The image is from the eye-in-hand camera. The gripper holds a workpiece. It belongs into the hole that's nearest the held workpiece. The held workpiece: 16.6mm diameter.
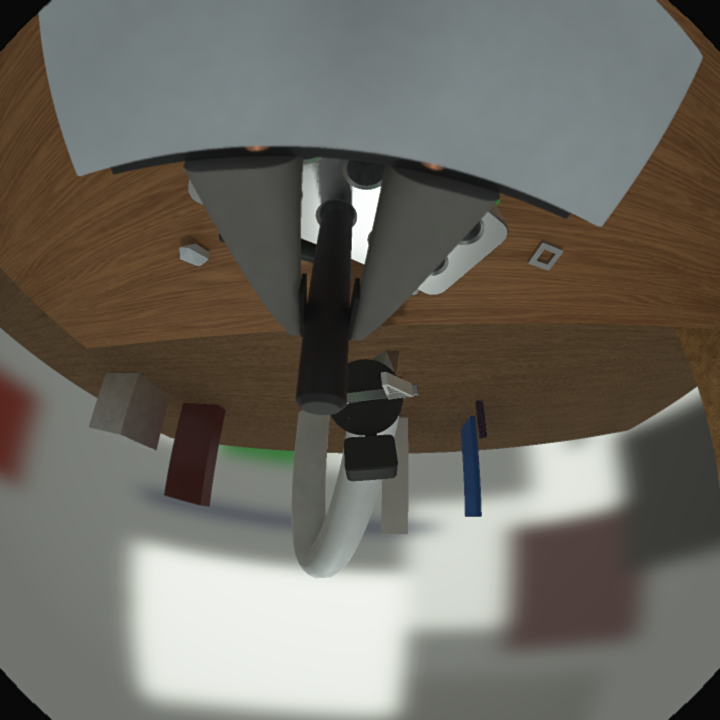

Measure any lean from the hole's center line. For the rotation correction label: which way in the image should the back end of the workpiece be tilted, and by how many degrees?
Left, 2°
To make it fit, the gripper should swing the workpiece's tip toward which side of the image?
Right
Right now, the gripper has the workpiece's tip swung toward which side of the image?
Left
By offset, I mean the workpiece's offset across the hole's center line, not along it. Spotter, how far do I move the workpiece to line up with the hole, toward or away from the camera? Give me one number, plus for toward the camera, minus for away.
-1 mm
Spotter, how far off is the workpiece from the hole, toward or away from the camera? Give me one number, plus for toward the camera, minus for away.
+1 mm
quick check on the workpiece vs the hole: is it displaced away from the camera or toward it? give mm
toward the camera, 1 mm
